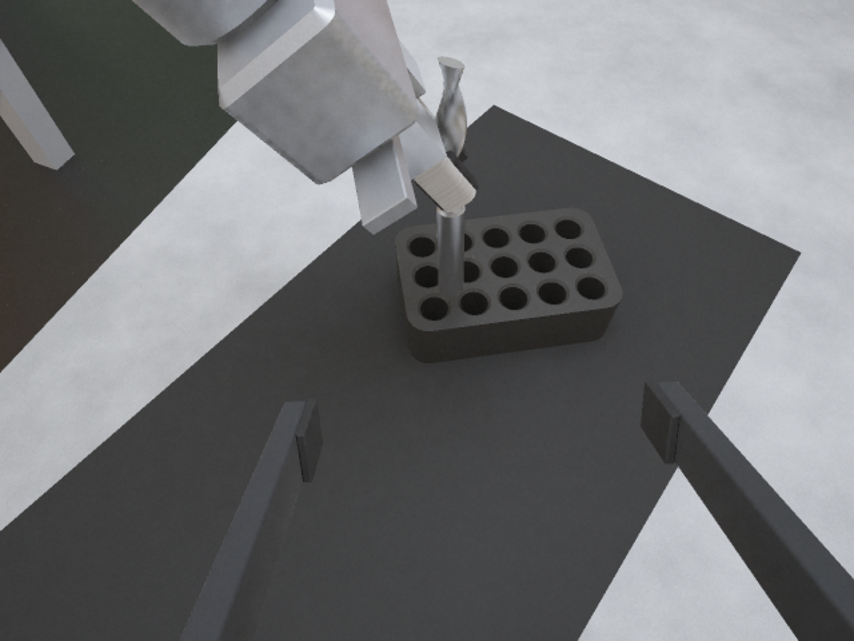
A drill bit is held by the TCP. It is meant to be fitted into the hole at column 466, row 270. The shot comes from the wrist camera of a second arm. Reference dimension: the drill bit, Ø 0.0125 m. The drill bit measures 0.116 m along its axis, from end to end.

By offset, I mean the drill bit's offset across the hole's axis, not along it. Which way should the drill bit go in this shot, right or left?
It should go right.
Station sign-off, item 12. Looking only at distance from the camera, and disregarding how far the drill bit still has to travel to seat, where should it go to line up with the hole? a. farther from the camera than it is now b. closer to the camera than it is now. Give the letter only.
a
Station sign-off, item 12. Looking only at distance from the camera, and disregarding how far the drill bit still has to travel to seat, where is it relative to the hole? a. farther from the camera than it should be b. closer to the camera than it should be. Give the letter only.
b
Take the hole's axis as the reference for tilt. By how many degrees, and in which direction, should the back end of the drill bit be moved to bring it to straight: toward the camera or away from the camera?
7°, toward the camera
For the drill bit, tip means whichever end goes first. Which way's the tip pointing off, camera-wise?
Toward the camera.
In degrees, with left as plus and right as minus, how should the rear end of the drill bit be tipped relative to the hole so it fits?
-2°
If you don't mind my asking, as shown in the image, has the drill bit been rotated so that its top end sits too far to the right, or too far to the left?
Its top end sits 2° too far to the left.
